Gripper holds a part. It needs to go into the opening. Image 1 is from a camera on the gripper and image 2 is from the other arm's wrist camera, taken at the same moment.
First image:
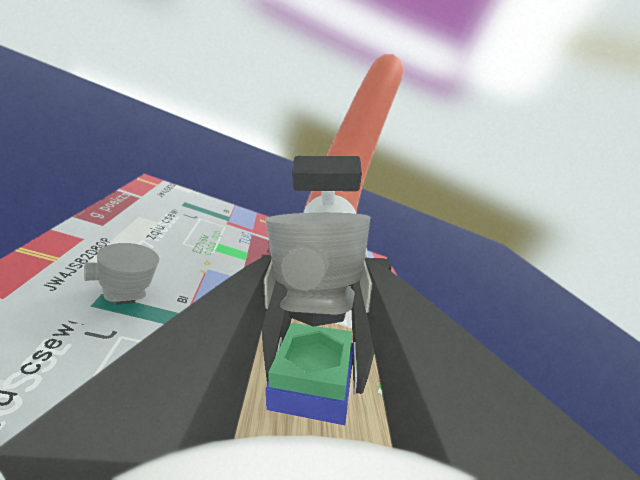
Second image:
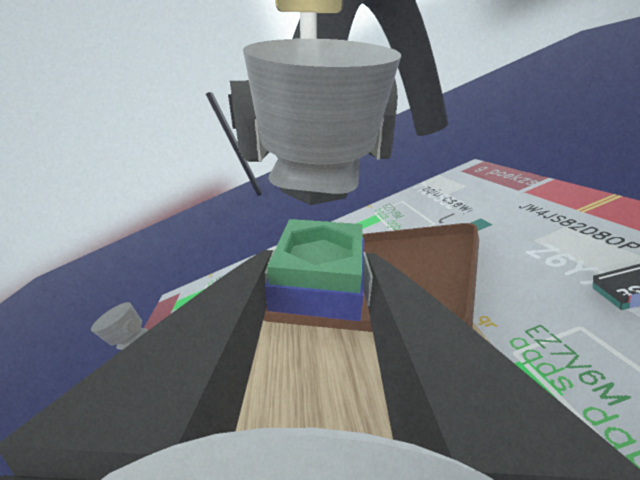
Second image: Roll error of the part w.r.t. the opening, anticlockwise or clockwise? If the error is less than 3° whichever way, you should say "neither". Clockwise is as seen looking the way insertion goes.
neither

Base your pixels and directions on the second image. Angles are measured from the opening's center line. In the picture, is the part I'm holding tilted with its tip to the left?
Yes

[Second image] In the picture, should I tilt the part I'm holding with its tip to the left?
No

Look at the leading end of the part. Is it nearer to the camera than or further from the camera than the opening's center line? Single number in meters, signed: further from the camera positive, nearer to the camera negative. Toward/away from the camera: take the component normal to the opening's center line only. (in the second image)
0.004

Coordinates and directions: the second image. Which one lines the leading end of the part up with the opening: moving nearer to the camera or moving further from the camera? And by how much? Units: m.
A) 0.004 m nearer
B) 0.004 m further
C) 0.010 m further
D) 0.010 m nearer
A

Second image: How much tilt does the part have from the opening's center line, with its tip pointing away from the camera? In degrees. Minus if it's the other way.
9

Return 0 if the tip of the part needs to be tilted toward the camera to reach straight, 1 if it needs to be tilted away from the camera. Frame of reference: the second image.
0
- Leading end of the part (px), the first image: (319, 313)
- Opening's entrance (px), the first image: (314, 349)
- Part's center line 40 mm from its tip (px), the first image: (318, 236)
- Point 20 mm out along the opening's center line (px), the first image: (315, 319)
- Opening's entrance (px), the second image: (320, 242)
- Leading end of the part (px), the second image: (315, 186)
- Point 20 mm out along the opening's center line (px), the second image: (320, 203)
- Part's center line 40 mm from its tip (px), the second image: (320, 82)
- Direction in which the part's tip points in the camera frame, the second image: [-0.03, 0.75, 0.66]
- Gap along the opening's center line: 0.026 m
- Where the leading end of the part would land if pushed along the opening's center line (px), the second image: (315, 238)
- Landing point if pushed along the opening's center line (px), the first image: (318, 354)

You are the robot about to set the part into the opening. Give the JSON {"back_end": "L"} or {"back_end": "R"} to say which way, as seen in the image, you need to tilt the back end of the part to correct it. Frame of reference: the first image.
{"back_end": "R"}
